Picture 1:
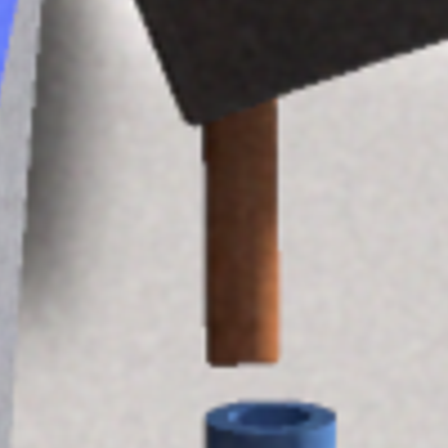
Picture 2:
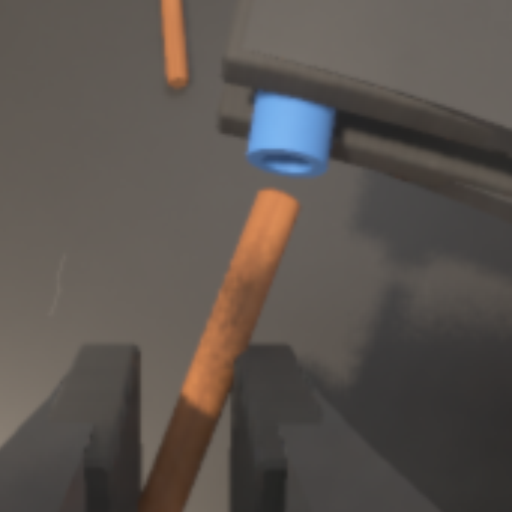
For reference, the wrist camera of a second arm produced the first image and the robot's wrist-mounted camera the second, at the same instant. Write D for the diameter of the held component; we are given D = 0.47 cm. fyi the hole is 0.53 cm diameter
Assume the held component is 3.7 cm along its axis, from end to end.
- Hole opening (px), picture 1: (270,416)
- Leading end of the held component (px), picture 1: (242,365)
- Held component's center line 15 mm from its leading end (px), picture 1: (239,128)
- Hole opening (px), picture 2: (287,163)
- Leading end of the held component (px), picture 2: (280,197)
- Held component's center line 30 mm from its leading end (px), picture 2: (177,464)
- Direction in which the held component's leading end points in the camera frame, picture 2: [0.36, -0.93, -0.01]
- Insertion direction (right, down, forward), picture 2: [0.16, -0.99, 0.01]
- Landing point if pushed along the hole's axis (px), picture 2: (285,168)
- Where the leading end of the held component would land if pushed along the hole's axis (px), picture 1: (243,416)
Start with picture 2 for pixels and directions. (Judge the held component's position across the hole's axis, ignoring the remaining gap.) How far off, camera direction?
2 mm too far from the camera.
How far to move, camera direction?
2 mm toward the camera.
